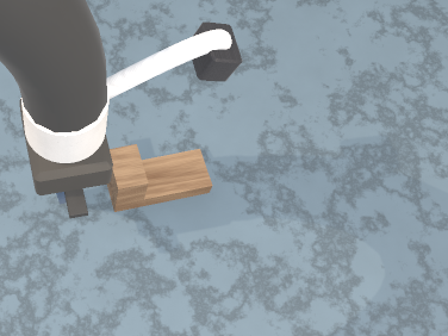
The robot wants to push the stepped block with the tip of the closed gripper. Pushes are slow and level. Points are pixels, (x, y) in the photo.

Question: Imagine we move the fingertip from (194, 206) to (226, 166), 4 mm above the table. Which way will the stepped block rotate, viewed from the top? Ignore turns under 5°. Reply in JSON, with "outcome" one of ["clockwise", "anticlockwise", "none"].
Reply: {"outcome": "anticlockwise"}
